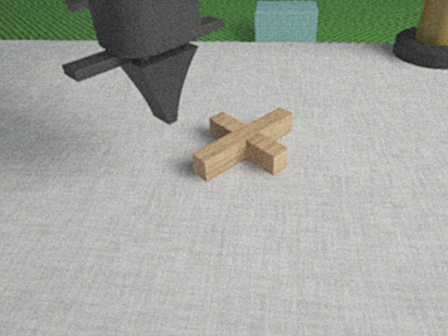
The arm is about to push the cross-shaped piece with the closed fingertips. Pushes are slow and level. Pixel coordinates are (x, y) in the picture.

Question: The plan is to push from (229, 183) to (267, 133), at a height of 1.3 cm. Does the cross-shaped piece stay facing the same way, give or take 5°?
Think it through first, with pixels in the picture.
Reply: In the picture, it goes mostly up.
The center of mass is at (246, 141).
The push's line passes right of the center of mass.
Pushing up, right of the center of mass, turns it counterclockwise.
Answer: No
